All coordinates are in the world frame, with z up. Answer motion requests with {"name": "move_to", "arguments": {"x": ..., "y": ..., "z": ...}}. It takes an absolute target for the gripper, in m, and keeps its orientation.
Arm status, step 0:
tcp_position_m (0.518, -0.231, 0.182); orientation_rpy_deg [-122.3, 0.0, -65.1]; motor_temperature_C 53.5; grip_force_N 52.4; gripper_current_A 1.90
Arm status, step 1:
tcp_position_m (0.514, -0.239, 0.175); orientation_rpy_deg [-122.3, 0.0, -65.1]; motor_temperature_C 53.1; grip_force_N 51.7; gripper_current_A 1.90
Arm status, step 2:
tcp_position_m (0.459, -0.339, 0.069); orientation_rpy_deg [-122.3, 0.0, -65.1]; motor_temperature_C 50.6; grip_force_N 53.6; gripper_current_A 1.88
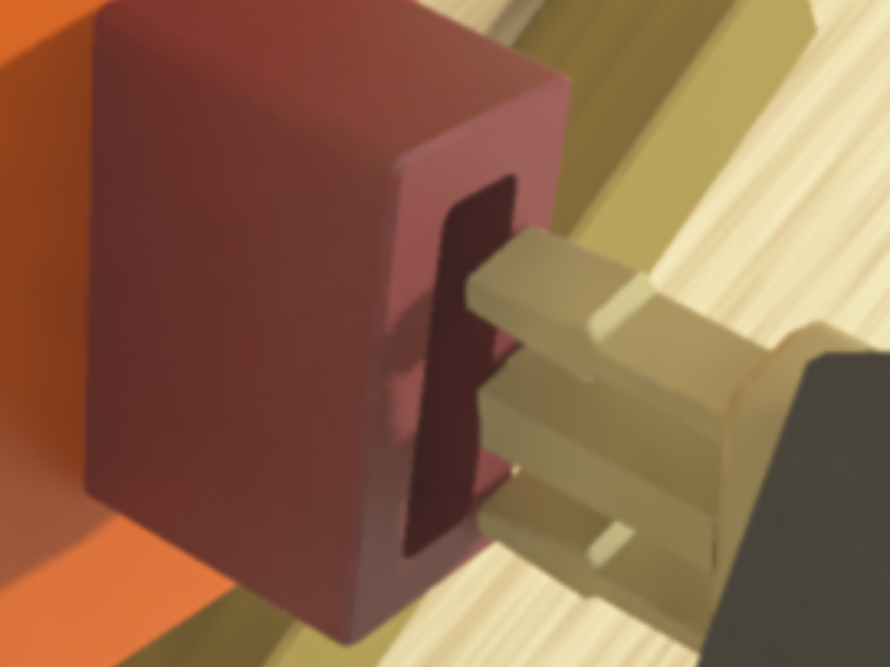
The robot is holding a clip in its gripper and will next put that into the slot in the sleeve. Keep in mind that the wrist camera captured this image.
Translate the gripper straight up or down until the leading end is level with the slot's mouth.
{"name": "move_to", "arguments": {"x": 0.459, "y": -0.339, "z": 0.069}}
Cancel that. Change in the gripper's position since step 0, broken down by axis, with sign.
(-0.059, -0.108, -0.113)
